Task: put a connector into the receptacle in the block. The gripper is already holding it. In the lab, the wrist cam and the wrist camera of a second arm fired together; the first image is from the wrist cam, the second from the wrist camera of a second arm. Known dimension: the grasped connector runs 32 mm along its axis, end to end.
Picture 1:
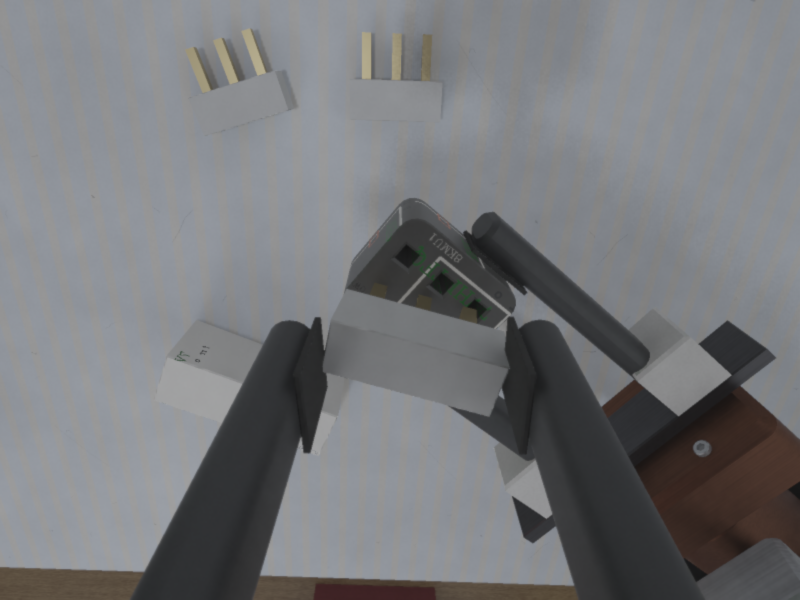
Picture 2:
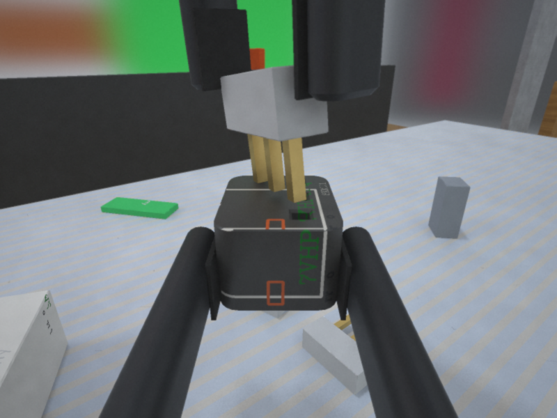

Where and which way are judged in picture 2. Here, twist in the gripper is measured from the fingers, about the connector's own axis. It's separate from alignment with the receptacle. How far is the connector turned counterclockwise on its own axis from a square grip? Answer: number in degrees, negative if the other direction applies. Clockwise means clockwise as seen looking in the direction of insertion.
-14
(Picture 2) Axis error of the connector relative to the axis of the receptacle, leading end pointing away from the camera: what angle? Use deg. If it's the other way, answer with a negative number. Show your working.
If it were straight, the connector would be seen about 68° from end-on
It's seen about 73° from end-on
Its back end leans 73 - 68 = 5° farther from the camera, so its leading end points closer to the camera
=> -5
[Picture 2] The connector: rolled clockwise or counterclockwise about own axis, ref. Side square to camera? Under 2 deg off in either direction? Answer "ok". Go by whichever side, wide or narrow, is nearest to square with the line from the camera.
counterclockwise
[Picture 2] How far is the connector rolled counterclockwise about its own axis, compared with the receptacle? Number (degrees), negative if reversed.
26
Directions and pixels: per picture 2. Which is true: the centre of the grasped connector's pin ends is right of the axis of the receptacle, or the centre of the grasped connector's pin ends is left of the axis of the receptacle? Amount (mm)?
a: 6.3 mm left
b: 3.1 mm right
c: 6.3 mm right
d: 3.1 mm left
a
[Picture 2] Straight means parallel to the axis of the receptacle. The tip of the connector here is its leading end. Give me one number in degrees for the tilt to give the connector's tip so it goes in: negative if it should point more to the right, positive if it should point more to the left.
+6°
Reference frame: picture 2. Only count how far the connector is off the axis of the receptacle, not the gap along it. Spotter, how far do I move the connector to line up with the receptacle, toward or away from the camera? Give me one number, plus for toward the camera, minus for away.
+0.9 mm
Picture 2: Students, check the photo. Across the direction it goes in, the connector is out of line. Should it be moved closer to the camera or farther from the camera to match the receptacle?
Closer
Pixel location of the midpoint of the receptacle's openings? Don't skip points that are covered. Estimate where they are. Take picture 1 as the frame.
[442, 285]
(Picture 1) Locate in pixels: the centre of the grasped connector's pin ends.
[423, 302]
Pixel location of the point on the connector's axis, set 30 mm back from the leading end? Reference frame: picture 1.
[413, 364]
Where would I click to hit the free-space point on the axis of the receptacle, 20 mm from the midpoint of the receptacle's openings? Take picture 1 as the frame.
[449, 318]
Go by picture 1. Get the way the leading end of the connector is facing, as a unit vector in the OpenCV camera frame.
[0.11, -0.43, 0.90]
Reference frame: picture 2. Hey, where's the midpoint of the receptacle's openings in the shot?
[298, 196]
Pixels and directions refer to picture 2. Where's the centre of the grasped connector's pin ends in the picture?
[277, 189]
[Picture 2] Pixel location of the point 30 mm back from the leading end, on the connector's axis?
[265, 79]
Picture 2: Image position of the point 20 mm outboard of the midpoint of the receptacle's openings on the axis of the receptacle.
[300, 127]
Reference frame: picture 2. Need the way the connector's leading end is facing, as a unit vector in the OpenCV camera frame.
[0.10, 0.93, 0.35]
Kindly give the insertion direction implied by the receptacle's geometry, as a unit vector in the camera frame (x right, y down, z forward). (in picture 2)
[0.00, 0.91, 0.42]
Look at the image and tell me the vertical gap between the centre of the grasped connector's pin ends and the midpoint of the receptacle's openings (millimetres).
1.8 mm
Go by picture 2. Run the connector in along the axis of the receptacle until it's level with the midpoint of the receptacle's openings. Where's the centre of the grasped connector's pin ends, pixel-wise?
[277, 194]
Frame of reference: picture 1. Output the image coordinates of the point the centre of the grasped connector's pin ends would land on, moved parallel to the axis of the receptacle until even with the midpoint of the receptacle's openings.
[423, 299]
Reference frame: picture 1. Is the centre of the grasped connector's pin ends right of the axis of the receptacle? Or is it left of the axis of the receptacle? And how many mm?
left, 5.6 mm
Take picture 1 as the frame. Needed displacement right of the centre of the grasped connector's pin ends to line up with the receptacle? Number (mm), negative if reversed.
5.6
